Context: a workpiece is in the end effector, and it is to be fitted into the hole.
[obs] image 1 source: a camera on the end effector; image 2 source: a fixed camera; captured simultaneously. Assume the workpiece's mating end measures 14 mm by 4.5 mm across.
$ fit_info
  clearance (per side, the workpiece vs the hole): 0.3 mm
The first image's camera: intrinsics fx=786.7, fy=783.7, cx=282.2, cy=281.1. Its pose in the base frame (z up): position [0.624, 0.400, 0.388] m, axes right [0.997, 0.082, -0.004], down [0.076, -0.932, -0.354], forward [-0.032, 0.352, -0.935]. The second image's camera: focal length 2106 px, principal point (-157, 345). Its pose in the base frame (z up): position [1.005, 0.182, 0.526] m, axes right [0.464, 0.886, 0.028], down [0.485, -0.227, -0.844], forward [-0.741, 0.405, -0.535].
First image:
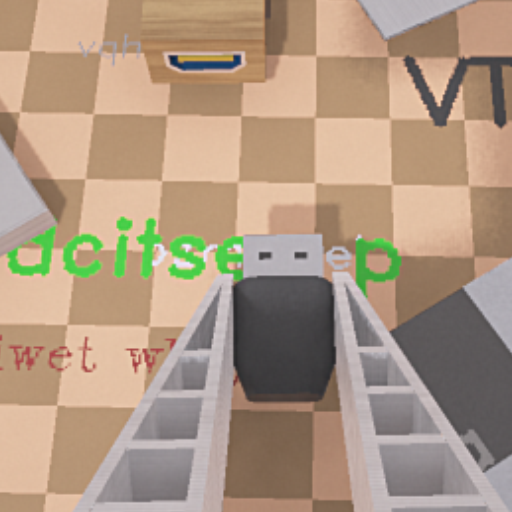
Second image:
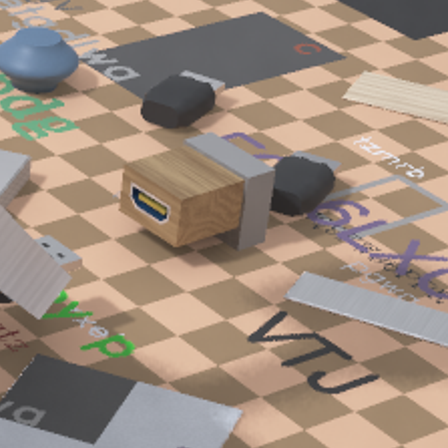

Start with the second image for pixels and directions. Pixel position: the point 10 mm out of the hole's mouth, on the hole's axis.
(121, 214)

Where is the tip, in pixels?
(65, 253)

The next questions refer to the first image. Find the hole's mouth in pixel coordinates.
(205, 62)

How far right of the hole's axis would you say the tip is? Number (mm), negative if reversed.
15

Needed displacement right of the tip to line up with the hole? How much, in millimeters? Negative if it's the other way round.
-15

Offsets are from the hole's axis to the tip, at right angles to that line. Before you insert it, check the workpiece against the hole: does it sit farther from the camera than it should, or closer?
Closer

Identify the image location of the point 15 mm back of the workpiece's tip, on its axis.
(283, 317)

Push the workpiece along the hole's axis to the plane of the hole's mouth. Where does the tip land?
(280, 48)

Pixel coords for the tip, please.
(282, 238)

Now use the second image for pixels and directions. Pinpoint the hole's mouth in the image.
(149, 205)

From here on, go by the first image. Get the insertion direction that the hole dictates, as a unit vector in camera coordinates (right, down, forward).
[-0.01, -0.94, 0.35]

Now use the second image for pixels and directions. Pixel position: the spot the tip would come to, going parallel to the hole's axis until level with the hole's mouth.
(188, 214)

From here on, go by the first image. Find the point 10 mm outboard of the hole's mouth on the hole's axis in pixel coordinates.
(204, 104)

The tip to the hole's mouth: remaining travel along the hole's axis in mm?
41 mm

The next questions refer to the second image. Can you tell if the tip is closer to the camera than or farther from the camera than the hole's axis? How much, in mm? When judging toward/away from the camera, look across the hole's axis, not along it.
15 mm closer

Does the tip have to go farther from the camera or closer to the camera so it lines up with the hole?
Farther

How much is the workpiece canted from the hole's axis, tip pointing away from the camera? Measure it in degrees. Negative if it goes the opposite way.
0.0
